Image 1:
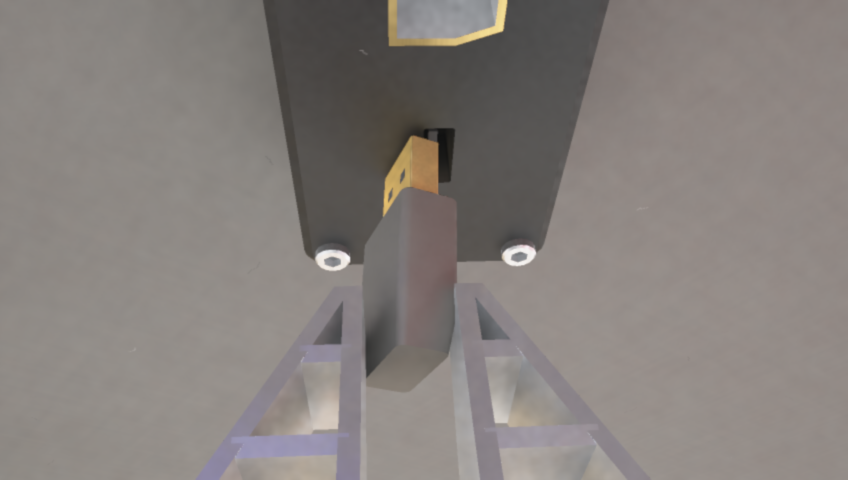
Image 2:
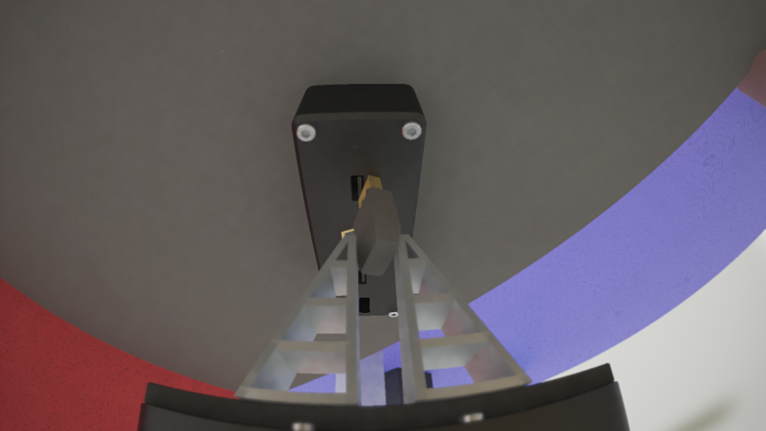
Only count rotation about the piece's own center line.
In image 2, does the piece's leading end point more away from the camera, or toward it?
away

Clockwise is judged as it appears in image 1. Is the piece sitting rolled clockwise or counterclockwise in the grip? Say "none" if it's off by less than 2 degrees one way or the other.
clockwise

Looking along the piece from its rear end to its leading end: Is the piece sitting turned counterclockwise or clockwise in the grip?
clockwise

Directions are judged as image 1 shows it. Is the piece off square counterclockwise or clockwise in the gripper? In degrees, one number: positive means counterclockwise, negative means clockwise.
-20.6
